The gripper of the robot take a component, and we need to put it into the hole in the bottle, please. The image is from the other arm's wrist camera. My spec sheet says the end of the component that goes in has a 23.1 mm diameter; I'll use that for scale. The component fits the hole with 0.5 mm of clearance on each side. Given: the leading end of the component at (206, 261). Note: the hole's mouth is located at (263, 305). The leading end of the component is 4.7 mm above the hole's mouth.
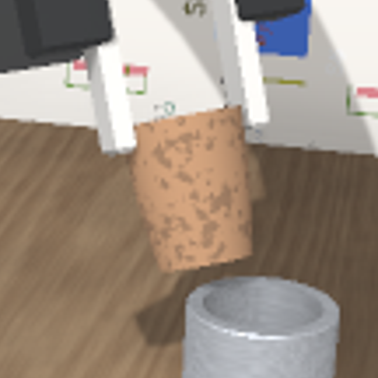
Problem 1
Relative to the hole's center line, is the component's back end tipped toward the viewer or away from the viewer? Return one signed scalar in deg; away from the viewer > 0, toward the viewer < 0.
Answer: 16

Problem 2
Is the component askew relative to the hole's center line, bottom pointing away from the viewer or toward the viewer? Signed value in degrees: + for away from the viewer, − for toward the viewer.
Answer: -16

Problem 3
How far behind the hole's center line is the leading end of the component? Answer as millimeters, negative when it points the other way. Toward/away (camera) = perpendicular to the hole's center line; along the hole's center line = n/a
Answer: 9.4

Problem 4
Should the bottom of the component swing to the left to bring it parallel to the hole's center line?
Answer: yes

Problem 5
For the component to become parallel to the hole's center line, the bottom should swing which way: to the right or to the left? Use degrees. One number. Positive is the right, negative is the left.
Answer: -14

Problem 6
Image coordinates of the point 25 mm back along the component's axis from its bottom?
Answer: (183, 136)

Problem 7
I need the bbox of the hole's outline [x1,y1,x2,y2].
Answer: [203, 281, 323, 329]

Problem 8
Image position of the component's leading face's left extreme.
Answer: (159, 269)

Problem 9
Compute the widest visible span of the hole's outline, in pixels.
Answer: 121 px

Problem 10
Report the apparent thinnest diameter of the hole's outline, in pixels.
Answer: 47 px

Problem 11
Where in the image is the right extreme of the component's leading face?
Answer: (252, 253)

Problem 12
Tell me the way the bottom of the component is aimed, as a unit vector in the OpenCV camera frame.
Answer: [0.18, 0.96, 0.23]

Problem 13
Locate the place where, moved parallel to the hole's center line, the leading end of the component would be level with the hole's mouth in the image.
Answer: (204, 283)

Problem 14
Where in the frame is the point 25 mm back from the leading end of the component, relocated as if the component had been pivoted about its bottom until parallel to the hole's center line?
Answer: (213, 140)
